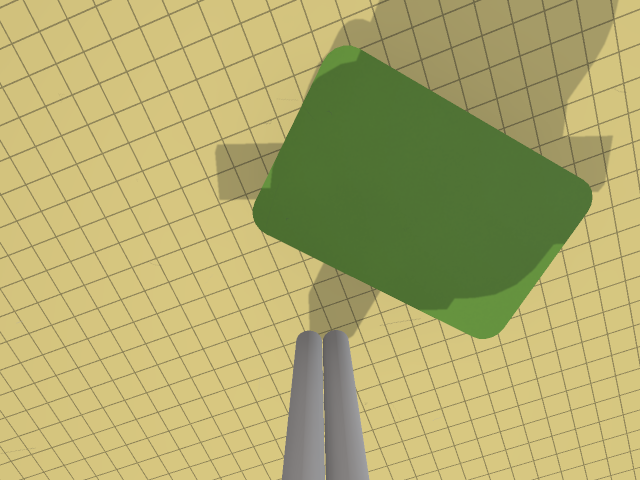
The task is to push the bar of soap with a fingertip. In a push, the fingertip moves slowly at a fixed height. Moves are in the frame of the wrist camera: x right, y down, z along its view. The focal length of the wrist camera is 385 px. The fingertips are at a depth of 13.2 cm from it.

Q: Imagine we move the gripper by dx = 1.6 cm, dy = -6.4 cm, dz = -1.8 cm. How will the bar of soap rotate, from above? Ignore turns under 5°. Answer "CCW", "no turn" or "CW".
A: CW

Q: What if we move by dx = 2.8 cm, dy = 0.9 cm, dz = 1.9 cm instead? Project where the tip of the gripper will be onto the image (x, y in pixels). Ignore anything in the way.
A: (392, 365)
